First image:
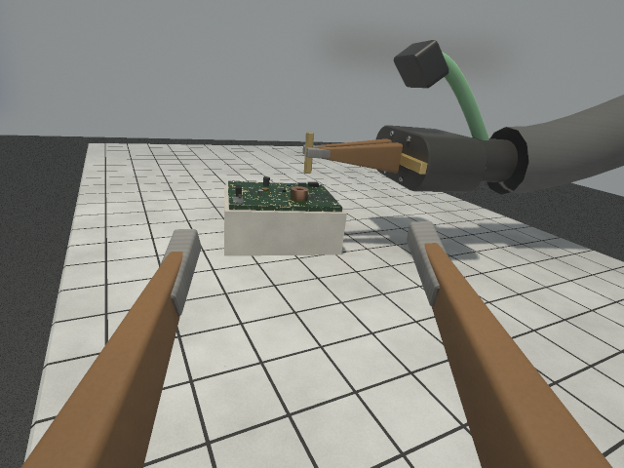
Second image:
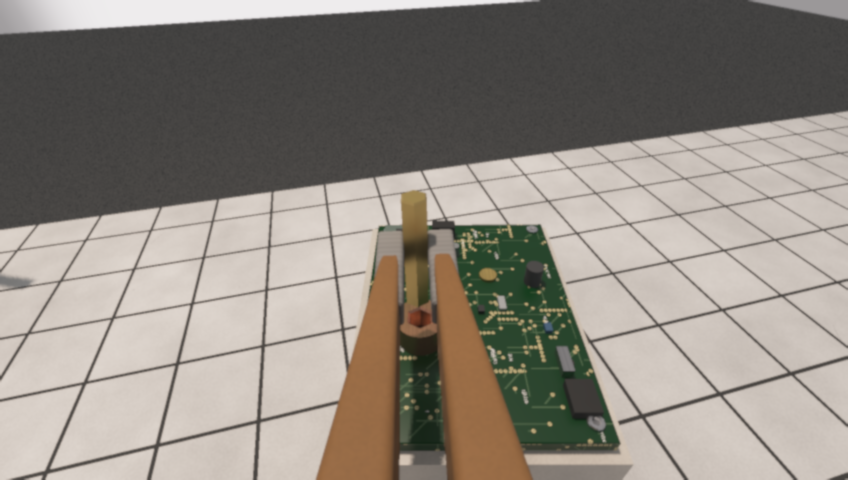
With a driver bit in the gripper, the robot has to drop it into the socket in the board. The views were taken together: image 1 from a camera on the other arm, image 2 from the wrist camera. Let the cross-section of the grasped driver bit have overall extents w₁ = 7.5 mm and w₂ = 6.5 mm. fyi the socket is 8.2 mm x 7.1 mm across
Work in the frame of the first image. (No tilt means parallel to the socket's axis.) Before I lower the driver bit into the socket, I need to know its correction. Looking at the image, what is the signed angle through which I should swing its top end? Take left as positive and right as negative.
-2°
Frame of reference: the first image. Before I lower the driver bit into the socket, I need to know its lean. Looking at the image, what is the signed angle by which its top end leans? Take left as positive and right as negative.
2°
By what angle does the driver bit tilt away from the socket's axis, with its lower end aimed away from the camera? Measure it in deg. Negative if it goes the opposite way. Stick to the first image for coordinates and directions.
+1
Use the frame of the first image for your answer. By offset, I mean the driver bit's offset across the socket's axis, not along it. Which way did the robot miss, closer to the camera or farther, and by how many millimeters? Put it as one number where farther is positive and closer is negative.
+0.9 mm
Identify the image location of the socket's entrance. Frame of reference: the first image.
(299, 188)
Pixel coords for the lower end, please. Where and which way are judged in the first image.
(307, 172)
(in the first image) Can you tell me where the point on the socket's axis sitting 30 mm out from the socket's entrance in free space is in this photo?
(302, 156)
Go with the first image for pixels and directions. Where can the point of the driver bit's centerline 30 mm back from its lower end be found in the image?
(309, 139)
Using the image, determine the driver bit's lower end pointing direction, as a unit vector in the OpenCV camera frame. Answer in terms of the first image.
[-0.06, 0.92, 0.39]
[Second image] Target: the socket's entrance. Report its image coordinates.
(420, 317)
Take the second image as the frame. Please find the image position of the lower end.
(417, 299)
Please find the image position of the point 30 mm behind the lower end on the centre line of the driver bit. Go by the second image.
(414, 217)
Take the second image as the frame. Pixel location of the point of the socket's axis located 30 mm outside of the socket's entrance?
(418, 250)
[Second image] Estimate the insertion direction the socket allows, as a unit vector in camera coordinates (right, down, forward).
[0.01, 0.77, 0.63]
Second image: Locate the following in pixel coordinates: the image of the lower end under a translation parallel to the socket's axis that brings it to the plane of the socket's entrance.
(418, 331)
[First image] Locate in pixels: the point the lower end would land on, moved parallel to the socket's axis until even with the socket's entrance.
(306, 189)
